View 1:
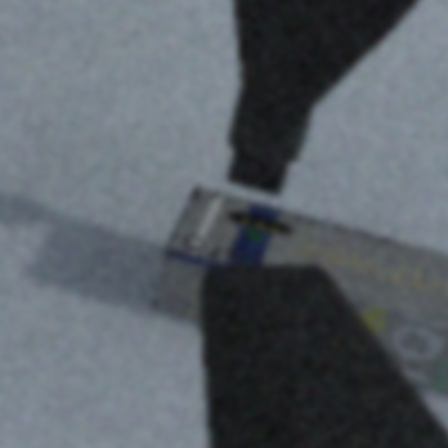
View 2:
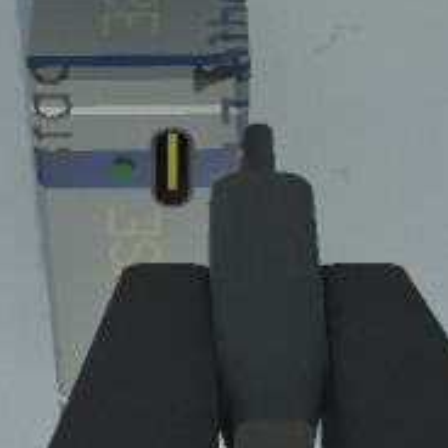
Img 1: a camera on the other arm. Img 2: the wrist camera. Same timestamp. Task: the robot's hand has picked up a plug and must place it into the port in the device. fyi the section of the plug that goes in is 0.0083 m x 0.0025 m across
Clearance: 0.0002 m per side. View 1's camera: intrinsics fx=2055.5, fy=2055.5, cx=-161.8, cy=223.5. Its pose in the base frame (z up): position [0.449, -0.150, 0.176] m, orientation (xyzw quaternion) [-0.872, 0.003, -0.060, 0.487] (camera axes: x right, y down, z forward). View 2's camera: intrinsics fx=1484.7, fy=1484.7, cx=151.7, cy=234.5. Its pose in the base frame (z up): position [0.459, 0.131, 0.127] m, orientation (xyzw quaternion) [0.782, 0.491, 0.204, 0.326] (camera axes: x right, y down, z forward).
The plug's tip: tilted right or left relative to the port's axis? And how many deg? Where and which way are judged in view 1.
1 degree left
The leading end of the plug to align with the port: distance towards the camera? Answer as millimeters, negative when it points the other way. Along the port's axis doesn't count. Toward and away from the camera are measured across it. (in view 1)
7.4
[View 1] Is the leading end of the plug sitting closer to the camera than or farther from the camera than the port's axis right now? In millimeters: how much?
7.4 mm farther
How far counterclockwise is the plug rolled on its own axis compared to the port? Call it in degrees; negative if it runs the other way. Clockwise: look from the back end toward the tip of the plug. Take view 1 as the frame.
-1
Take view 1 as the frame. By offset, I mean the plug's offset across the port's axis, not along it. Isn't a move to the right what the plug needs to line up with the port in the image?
Yes
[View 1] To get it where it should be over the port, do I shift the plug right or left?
right
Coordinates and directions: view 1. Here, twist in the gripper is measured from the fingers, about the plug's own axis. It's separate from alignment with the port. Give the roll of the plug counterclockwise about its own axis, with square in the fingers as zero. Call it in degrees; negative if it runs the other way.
0
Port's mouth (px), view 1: (259, 223)
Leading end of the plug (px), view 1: (253, 187)
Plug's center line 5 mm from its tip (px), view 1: (261, 157)
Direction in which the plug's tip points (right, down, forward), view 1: [-0.12, 0.84, 0.53]
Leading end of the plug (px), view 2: (256, 156)
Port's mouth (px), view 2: (172, 168)
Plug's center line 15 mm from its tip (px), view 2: (263, 286)
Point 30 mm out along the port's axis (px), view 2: (175, 444)
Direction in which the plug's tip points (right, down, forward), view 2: [0.01, -0.72, 0.69]
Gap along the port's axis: 1.4 mm
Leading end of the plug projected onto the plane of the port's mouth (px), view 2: (255, 145)
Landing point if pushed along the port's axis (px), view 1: (251, 195)
